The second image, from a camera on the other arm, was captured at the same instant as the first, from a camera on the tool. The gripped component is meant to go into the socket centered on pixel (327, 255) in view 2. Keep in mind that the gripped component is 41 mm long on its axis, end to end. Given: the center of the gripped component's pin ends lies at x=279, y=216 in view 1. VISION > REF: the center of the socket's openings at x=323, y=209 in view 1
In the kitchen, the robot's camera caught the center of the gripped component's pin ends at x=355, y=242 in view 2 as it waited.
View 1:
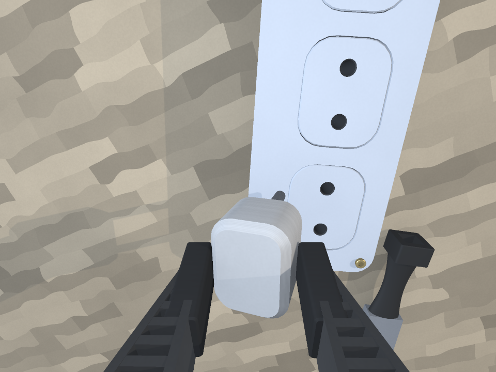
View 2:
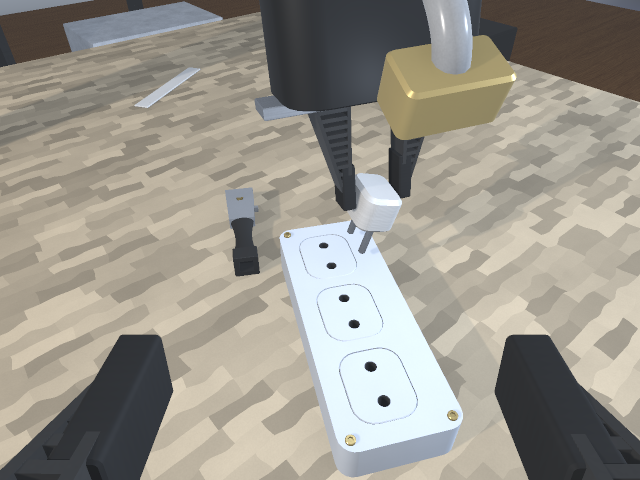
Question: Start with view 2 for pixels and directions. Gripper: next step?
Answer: Swing the gripped component's tail end 15° left and 5° towards the camera, pivoting on its leading end. Twist it 4° clockwise, as seen from its tail end. Move the gripped component 16.9 mm left and 8.2 mm towards the camera. Then slide it straight in.

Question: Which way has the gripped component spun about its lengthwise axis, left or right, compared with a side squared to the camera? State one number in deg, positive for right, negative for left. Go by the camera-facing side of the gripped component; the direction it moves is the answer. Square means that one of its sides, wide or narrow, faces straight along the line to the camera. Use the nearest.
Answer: 35

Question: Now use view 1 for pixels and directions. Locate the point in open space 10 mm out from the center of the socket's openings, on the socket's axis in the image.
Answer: x=328, y=220

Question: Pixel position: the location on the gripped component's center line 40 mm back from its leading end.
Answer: x=247, y=273

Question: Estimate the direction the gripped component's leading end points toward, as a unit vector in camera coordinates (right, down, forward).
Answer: [0.33, -0.31, 0.89]

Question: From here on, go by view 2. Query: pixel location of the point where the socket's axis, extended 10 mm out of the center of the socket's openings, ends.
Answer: x=327, y=242

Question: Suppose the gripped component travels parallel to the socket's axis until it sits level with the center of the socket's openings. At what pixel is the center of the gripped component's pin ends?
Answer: x=355, y=247

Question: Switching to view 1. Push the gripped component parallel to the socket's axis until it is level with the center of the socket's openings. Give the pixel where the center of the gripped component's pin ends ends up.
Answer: x=279, y=212

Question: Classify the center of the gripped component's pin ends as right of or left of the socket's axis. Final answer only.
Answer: Left

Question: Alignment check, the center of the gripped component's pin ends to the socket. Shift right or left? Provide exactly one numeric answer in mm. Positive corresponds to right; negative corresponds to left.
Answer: 18.3
